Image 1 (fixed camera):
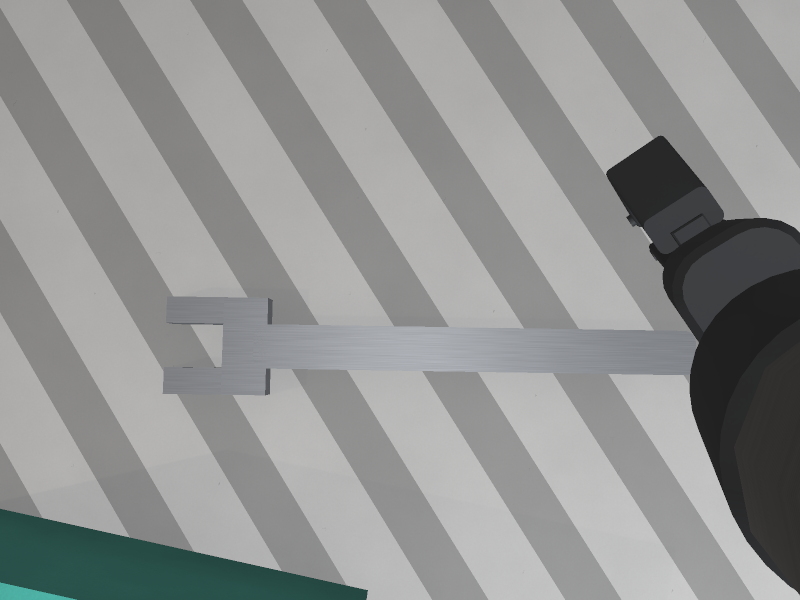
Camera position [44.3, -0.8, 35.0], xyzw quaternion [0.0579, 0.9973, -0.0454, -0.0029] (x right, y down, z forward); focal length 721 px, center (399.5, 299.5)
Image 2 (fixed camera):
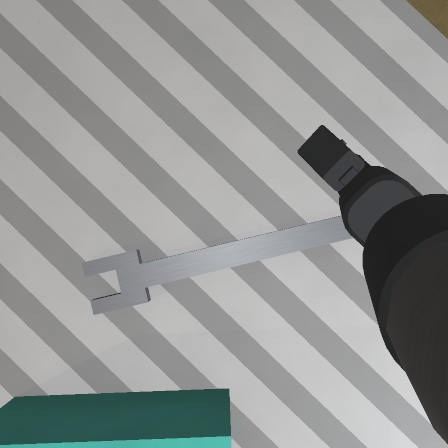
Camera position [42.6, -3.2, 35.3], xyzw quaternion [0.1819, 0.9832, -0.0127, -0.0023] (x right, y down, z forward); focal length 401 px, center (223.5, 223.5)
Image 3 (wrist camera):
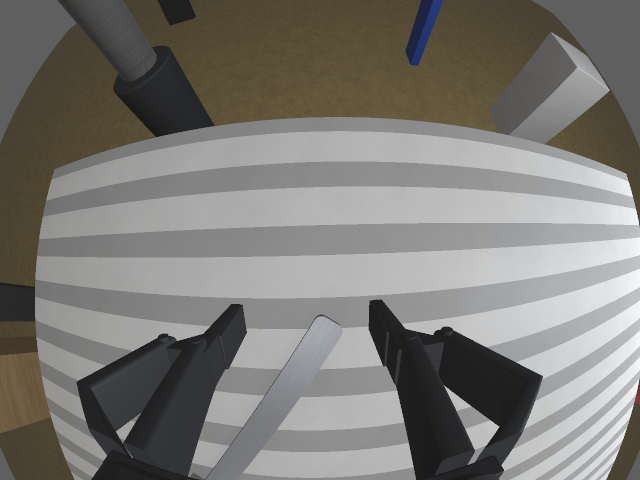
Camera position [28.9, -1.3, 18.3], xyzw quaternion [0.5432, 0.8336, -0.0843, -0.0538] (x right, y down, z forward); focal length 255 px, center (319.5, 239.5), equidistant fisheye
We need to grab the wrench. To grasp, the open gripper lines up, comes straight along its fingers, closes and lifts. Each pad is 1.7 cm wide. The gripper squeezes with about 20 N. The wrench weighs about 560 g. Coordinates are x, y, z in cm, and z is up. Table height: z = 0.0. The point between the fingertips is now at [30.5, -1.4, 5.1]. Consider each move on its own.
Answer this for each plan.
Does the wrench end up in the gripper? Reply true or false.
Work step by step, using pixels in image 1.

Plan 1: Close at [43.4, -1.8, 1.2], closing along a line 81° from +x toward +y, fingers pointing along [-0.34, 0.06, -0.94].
Open fingertips: [412, 410] and [419, 271]
Their height above the table: 1.2 cm
Way in: clear.
The fingers overlap it by 0.4 cm from their tips.
Width at the pads: 2.0 cm
Once gripped, the pads press on it head-on.
Weight: about 560 g
Center of mass: [405, 348]
The pads can hold that.
Answer: true

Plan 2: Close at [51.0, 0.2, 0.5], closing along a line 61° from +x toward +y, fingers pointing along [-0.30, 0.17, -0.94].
Open fingertips: [235, 467] and [289, 339]
Their height above the table: 0.5 cm
Way in: a finger hits the wrench at [267, 323].
Answer: false

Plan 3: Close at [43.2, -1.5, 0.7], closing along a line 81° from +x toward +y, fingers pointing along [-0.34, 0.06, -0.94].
Open fingertips: [418, 417] and [424, 280]
Their height above the table: 0.7 cm
Way in: clear.
The fingers overlap it by 0.8 cm from their tips.
Width at the pads: 2.0 cm
Once gripped, the pads press on it head-on.
Weight: about 560 g
Center of mass: [405, 348]
The pads can hold that.
Answer: true

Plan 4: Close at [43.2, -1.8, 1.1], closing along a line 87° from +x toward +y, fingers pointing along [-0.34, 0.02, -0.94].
Open fingertips: [414, 273] and [424, 412]
Their height above the table: 1.1 cm
Way in: clear.
The fingers overlap it by 0.4 cm from their tips.
Width at the pads: 2.1 cm
Once gripped, the pads press on it about 10° from head-on.
Weight: about 560 g
Center of mass: [405, 348]
The pads can hold that.
Answer: true

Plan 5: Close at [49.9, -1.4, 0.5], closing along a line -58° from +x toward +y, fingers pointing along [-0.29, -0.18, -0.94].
Open fingertips: [239, 314] and [323, 420]
Their height above the table: 0.5 cm
Way in: a finger hits the wrench at [212, 323].
Answer: false

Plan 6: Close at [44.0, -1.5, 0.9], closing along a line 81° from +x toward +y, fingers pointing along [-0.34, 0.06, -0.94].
Open fingertips: [400, 418] and [406, 280]
Their height above the table: 0.9 cm
Way in: clear.
The fingers overlap it by 0.6 cm from their tips.
Width at the pads: 2.0 cm
Once gripped, the pads press on it head-on.
Weight: about 560 g
Center of mass: [405, 348]
The pads can hold that.
Answer: true

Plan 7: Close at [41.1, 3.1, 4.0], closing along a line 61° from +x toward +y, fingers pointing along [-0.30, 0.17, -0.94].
Open fingertips: [456, 520] and [513, 376]
Their height above the table: 4.0 cm
Way in: clear.
Between the pads: nothing. They close 7.4 cm to the side of it.
Answer: false
